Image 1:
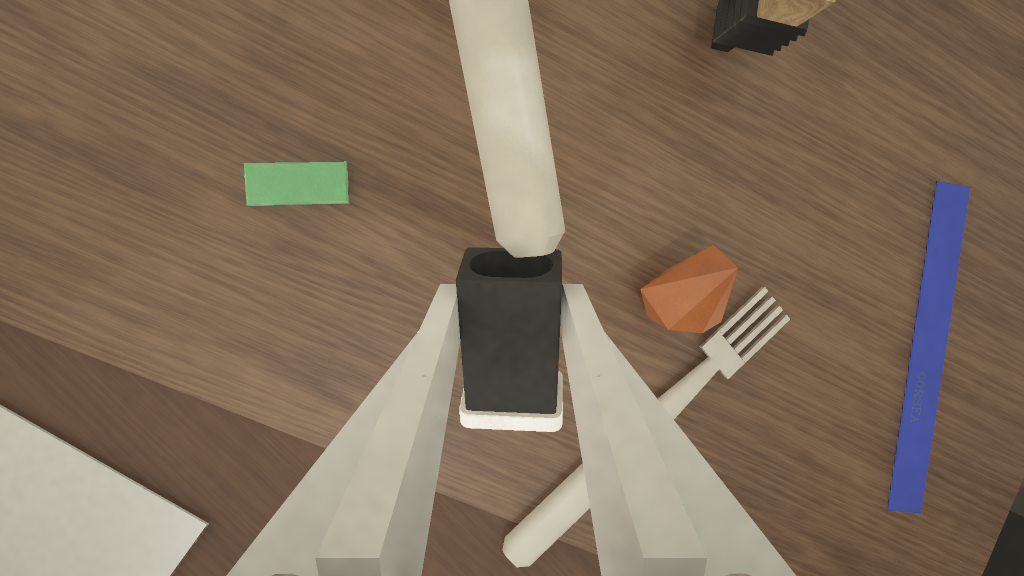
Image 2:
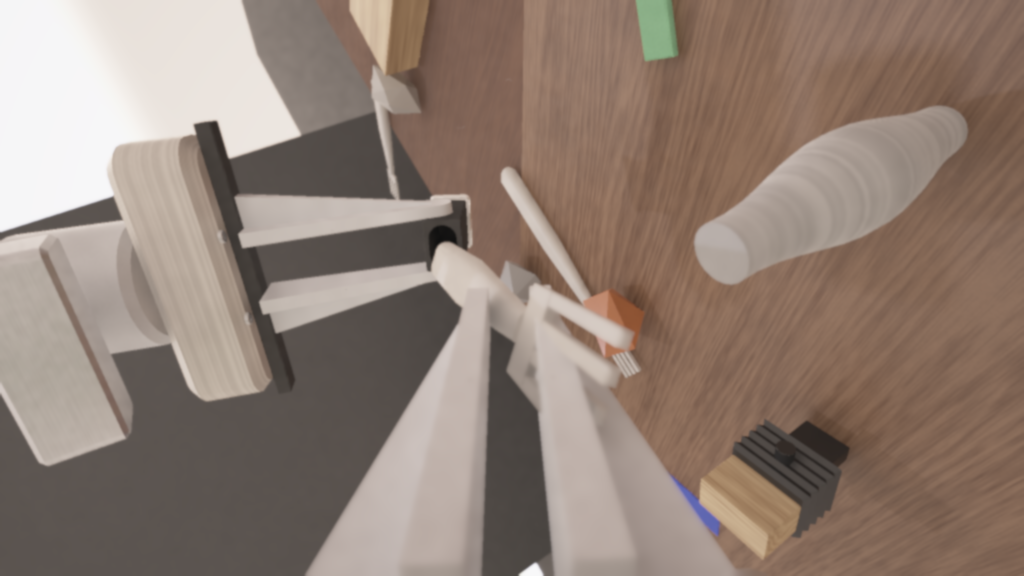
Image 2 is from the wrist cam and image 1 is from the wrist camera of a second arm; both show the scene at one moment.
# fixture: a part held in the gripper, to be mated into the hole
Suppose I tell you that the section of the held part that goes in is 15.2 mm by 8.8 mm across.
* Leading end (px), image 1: [533, 253]
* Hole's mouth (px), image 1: [510, 263]
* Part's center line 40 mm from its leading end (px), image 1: [497, 52]
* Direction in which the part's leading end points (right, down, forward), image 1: [0.18, 0.95, 0.27]
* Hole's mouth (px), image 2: [443, 246]
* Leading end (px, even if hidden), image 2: [443, 259]
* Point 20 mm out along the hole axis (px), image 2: [437, 262]
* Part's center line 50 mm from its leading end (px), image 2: [465, 278]
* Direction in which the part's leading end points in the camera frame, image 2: [-0.26, -0.17, 0.95]
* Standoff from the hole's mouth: 2.7 mm
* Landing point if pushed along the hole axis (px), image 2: [443, 257]
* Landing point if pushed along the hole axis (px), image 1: [533, 264]

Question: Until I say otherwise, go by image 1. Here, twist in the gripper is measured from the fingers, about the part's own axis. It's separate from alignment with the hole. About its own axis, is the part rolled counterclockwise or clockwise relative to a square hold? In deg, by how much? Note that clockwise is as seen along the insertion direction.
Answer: Clockwise, 19.7°

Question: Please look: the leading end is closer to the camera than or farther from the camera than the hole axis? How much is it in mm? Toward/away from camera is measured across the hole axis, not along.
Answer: Closer, 0.3 mm

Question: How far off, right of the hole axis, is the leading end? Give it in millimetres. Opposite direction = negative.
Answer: 4.8

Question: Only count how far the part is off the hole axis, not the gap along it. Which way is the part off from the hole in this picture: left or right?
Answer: right

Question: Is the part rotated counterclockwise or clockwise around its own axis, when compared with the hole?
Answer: Clockwise

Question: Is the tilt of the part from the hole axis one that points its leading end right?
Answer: Yes

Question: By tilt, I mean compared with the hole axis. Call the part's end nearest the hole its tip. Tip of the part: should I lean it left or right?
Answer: Left.

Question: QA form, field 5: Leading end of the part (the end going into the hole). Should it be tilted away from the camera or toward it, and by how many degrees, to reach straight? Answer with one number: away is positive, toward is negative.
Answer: 15.5°

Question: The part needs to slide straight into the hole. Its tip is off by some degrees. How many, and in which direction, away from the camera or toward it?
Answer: 15.5 degrees, toward the camera.

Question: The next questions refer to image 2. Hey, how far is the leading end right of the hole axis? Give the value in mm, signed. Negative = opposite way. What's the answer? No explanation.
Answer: 1.7

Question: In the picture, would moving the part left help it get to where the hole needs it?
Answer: Yes

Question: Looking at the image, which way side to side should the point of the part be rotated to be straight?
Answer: Right
